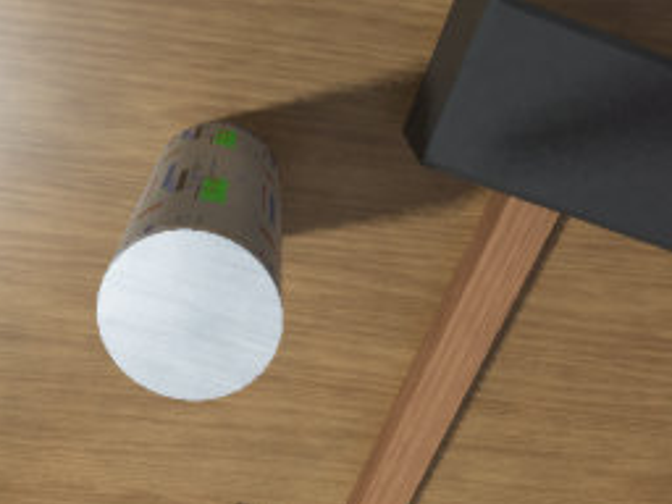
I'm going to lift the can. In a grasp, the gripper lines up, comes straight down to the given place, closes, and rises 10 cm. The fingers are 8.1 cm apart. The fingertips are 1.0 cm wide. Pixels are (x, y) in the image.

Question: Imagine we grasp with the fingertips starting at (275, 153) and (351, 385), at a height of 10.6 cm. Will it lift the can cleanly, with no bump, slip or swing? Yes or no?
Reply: No
